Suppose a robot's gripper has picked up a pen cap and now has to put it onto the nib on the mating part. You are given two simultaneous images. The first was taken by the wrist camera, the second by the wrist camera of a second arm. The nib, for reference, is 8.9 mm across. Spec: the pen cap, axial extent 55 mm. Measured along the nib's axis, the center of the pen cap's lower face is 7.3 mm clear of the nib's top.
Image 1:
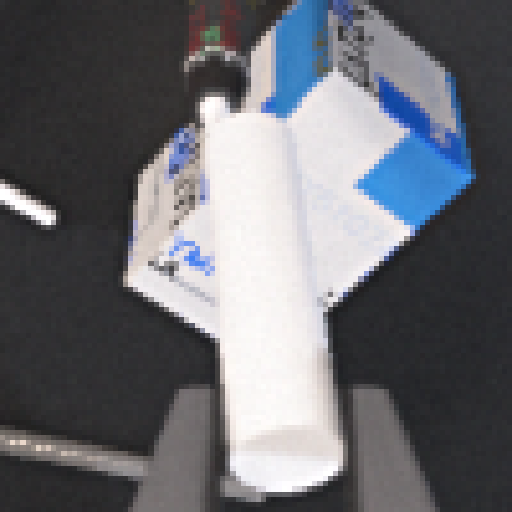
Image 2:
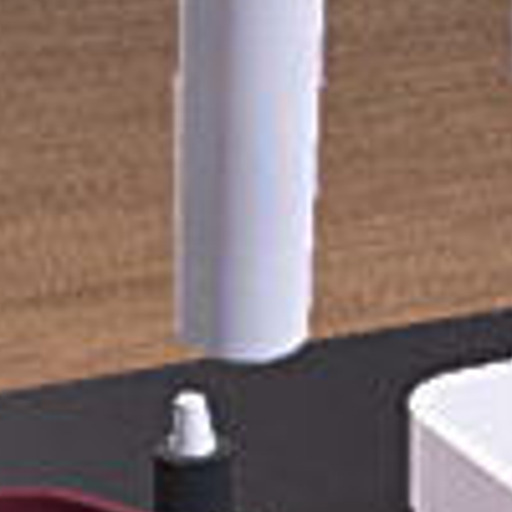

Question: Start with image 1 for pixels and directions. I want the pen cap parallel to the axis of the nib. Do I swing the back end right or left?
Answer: left
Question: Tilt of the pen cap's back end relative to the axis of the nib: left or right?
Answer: right
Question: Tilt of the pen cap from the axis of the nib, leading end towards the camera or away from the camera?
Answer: towards
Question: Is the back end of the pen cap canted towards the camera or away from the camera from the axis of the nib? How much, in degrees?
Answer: 8 deg away
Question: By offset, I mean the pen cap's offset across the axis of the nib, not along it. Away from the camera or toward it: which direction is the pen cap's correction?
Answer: Away from the camera.
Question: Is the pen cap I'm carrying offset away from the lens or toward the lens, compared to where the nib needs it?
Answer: It's offset toward the lens.
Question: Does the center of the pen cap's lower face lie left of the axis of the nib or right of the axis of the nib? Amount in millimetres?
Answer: 5.3 mm right
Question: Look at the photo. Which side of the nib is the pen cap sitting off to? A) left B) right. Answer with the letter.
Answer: B
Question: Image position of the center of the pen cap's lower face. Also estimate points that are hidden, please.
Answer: (249, 147)
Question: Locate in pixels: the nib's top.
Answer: (213, 128)
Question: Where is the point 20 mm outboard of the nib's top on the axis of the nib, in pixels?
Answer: (208, 206)
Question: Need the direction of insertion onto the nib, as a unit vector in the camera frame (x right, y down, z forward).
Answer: [-0.02, -0.70, 0.71]
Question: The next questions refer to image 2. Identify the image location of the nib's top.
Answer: (190, 399)
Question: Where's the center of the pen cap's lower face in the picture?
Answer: (241, 328)
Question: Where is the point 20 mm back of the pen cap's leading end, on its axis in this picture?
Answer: (246, 146)
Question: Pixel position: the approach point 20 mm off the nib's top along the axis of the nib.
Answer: (178, 210)
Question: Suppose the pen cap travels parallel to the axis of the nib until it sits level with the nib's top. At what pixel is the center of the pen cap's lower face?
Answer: (245, 396)
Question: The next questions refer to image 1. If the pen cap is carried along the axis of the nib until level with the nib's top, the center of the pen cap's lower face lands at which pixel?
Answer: (250, 120)
